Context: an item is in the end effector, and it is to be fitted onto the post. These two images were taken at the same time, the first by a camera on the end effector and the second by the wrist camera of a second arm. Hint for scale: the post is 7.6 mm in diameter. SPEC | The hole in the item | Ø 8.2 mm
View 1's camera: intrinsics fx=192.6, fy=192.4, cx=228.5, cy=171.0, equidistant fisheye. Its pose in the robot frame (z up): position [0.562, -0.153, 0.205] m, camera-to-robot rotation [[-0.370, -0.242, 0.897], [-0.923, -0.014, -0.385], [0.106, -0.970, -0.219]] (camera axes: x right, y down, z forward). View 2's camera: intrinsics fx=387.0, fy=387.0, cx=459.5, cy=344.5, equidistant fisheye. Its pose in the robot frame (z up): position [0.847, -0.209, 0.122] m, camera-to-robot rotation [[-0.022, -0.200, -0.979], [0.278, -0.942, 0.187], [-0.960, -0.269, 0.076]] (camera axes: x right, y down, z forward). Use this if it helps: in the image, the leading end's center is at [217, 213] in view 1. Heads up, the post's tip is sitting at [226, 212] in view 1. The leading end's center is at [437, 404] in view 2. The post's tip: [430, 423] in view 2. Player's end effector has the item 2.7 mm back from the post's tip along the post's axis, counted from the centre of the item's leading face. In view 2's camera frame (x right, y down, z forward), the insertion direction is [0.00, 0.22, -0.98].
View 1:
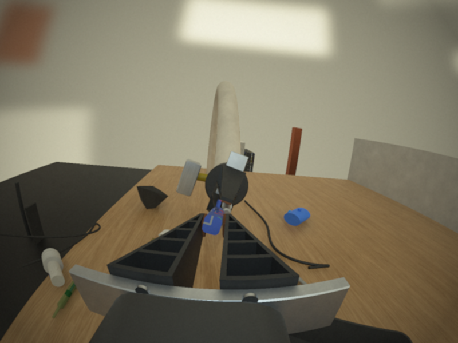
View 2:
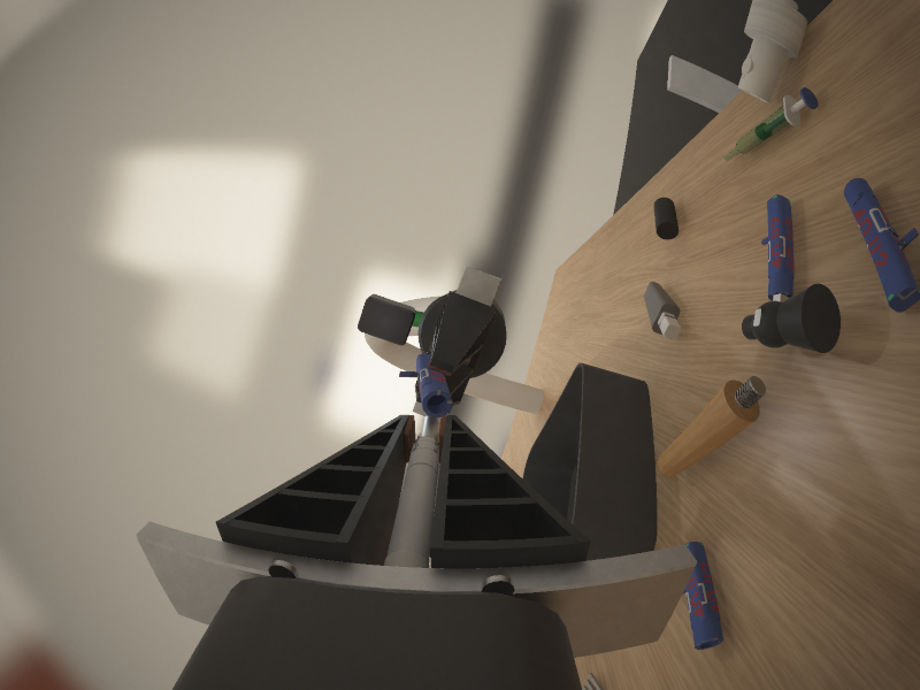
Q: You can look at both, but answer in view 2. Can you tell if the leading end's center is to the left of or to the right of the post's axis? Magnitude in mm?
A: 1.5 mm right
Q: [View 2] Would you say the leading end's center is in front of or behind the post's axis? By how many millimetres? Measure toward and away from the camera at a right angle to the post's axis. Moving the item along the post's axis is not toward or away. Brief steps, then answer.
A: View 2: leading end at [437, 404], post at [430, 423]
View 1: leading end at [217, 213], post at [226, 212]
Let g be the gap along the axis, d the offset away from view 2's camera, and s the offset to the right in view 2
s ≈ 1.5 mm
In view 2 it looks 7.7 mm out along the axis: 0.42 g - 0.91 d + 0.01 s = 7.7
In view 1 it looks -7.3 mm across the axis (right is positive): 0.99 d - 0.11 s = -7.3
Solving: g = 2.7 mm, d = -7.2 mm
Answer: 7.2 mm in front
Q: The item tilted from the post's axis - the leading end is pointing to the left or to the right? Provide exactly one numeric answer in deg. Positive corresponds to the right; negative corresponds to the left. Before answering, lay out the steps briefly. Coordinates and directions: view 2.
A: Leading end at [437, 404]
30 mm back along its center line: [430, 377]
If it were straight, that would be at [441, 380]
The difference has a component of 11.0 px to the left
At about 2.18 px/mm, that's 11.0 / 2.18 = 5.0 mm
Its back end leans asin(5.0 / 30) = 10° that way, so its leading end points to the right
Answer: 10
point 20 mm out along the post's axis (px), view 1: [225, 220]
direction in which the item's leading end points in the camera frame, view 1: [0.00, 0.09, 1.00]
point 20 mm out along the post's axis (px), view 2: [433, 404]
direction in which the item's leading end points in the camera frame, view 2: [0.16, 0.27, -0.95]
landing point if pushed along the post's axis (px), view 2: [437, 407]
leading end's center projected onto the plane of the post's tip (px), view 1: [217, 212]
